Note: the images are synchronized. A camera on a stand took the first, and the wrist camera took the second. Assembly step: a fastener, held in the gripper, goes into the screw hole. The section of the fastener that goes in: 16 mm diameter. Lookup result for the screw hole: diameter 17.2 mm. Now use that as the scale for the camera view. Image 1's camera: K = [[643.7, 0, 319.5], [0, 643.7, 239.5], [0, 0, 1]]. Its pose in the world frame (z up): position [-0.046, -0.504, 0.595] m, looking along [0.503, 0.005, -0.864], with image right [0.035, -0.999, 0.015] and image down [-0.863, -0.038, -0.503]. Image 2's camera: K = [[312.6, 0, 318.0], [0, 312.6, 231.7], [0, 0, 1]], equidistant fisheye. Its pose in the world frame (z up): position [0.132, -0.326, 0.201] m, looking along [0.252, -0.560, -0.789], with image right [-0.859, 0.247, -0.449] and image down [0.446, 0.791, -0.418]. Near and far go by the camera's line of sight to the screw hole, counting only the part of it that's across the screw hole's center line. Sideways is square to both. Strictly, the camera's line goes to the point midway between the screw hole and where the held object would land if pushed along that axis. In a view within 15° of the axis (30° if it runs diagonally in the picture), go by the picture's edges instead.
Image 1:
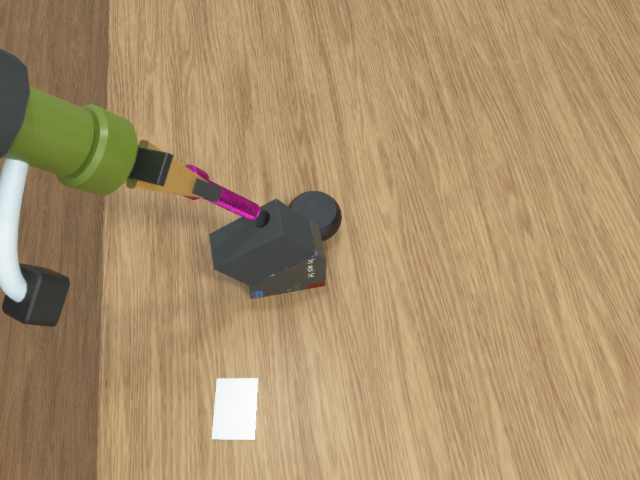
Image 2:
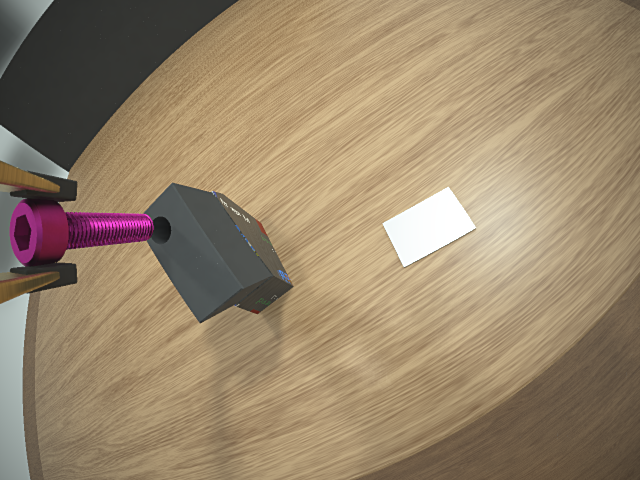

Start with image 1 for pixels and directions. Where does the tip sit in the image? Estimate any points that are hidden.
(253,212)

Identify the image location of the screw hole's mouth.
(262,219)

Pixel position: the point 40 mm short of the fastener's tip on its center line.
(222,197)

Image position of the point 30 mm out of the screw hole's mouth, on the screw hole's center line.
(241,206)

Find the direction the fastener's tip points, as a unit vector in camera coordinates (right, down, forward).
[0.56, 0.28, 0.78]

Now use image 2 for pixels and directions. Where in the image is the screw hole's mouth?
(160,230)

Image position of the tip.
(143,227)

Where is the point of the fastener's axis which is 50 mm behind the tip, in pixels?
(82,230)

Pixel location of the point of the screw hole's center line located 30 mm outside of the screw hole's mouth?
(127,230)

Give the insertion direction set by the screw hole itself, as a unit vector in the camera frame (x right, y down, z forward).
[0.14, 0.00, 0.99]

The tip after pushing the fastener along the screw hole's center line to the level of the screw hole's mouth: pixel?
(159,227)

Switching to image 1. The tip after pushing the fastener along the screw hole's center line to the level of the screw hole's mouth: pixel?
(263,218)

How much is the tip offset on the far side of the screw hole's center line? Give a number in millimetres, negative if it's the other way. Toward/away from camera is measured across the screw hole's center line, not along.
-1.2

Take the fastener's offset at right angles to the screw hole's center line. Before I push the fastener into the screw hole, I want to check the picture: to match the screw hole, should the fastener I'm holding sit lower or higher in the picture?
lower

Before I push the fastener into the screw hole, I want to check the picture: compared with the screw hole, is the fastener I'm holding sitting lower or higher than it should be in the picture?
higher
